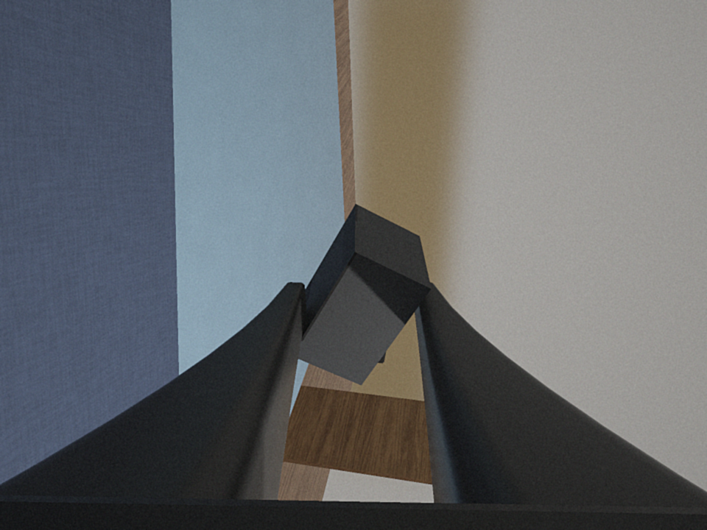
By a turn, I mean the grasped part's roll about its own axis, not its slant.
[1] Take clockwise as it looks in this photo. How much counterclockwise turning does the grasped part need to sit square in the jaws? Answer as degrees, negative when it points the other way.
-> 29
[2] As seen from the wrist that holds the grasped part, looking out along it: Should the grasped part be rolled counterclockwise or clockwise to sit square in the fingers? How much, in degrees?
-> Counterclockwise, 29°
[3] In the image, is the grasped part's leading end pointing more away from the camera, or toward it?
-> Away
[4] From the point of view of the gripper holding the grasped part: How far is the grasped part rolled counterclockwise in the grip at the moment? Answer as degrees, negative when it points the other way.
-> -29
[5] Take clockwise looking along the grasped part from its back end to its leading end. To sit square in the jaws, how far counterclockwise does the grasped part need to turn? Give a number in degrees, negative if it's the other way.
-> 29
